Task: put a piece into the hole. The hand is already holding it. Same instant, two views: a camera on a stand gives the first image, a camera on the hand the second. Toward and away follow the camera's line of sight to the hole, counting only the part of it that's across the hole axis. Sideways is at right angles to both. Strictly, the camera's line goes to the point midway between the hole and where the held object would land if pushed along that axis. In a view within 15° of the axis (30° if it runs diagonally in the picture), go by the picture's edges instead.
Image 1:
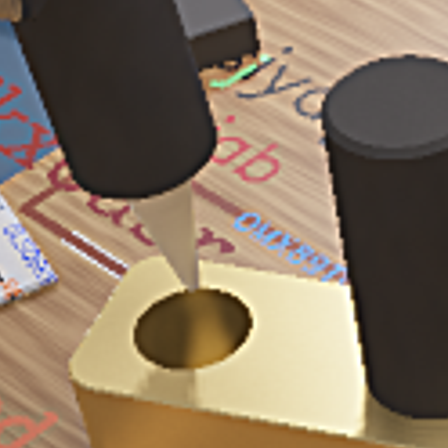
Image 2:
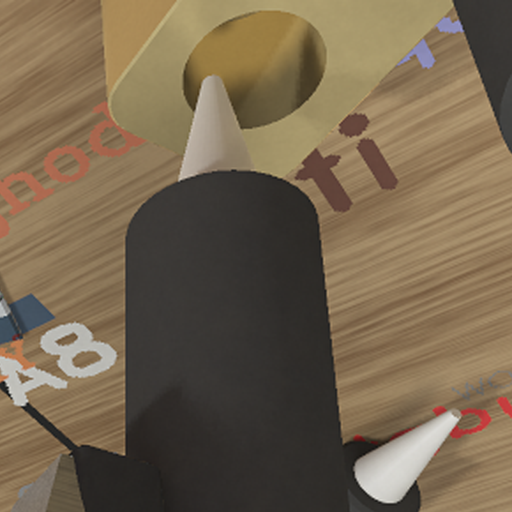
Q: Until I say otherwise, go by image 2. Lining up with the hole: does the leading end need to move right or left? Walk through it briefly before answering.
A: Leading end at (212, 82), hole at (253, 72)
Gap along the axis ≈ 3.2 mm
Pushed straight in, it lands at (209, 66)
Its miss has a component of 42.3 px left
Scale that way ≈ 8.92 px/mm
Offset = 42.3 / 8.92 = 4.7 mm
Final answer: right
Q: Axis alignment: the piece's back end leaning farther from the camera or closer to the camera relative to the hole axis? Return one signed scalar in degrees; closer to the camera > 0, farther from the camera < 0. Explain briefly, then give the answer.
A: Leading end at (212, 82)
50 mm back along its center line: (230, 443)
If it were straight, that would be at (262, 416)
The difference has a component of 23.2 px farther from the camera
At about 6.25 px/mm, that's 23.2 / 6.25 = 3.7 mm
Its back end leans asin(3.7 / 50) = 4° that way, so its leading end points closer to the camera
Final answer: -4
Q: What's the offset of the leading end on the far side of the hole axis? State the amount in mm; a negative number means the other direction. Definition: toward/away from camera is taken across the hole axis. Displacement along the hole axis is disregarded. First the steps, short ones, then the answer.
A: Image 2: leading end at (212, 82), hole at (253, 72)
Image 1: leading end at (192, 285), hole at (193, 328)
Let g be the gap along the axis, d the offset away from image 2's camera, and s the offset to the right in image 2
s ≈ -4.7 mm
In image 2 it looks -0.2 mm out along the axis: 0.61 g + 0.79 d + 0.02 s = -0.2
In image 1 it looks 5.8 mm out along the axis: 0.74 g - 0.16 d - 0.65 s = 5.8
Solving: g = 3.2 mm, d = -2.6 mm
Final answer: -2.6
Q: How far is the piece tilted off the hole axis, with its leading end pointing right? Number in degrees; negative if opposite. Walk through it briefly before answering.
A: Leading end at (212, 82)
50 mm back along its center line: (230, 443)
If it were straight, that would be at (262, 416)
The difference has a component of 37.6 px left
At about 11.05 px/mm, that's 37.6 / 11.05 = 3.4 mm
Its back end leans asin(3.4 / 50) = 4° that way, so its leading end points right
Final answer: 4
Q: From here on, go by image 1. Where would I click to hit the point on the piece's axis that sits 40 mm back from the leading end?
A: (108, 51)
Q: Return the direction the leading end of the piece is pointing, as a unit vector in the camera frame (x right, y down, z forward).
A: [0.12, 0.70, 0.70]
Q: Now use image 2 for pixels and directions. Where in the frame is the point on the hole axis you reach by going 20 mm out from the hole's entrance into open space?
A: (274, 185)
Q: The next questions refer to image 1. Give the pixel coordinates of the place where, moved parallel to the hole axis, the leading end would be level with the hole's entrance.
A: (196, 301)
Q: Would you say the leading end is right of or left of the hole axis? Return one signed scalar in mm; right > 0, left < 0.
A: 1.4
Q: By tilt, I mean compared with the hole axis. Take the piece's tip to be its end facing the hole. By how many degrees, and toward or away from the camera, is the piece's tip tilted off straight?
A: 3 degrees, toward the camera.
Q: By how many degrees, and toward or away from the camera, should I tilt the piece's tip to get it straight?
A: 3 degrees, away from the camera.
